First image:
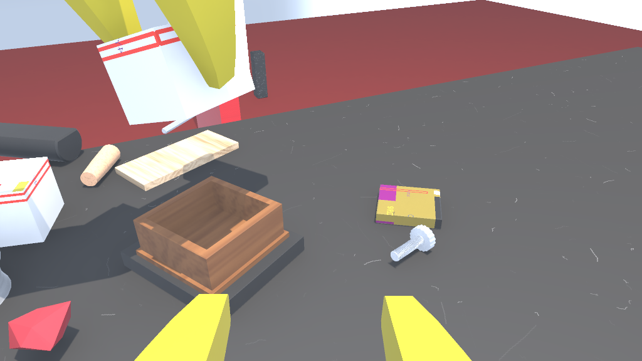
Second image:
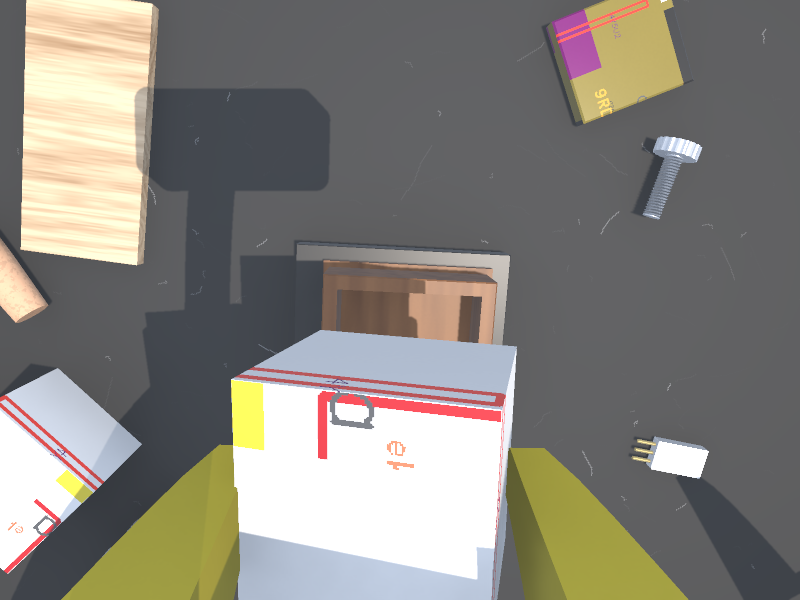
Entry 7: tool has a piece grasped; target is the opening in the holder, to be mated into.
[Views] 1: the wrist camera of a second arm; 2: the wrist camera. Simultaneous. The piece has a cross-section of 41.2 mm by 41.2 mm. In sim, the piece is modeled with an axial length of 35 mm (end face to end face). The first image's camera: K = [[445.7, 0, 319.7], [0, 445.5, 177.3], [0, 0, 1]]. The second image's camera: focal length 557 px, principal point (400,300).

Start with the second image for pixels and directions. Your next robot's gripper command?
Swing the piece's rear end 16.0° right and 2.1° farther from the camera, pivoting on its leading end. Move the piece 1.6 mm farther from the camera. Then slide it straight in.
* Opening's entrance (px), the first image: (209,211)
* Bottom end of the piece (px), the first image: (193,106)
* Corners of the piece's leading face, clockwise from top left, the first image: (129,125), (197,97), (255,89), (187,119)
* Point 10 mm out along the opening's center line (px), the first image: (206,194)
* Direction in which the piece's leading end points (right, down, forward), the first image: [0.25, 0.90, 0.35]
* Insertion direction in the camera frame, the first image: [0.01, 0.86, 0.51]
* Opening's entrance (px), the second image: (405,363)
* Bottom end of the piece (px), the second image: (411,432)
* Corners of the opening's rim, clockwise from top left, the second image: (337,289), (482,296), (471,432), (332,427)
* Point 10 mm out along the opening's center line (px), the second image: (407,372)
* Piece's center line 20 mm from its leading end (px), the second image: (385,476)
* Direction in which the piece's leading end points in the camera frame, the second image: [0.26, -0.16, 0.95]
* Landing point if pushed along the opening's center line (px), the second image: (404,358)
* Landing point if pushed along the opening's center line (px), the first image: (210,209)
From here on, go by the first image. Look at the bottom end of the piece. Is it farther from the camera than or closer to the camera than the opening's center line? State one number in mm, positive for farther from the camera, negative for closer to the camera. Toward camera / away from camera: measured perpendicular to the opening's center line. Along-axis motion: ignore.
1.5
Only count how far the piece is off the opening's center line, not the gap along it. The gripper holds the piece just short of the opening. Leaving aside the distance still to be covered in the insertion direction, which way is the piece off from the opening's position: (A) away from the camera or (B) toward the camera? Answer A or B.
A
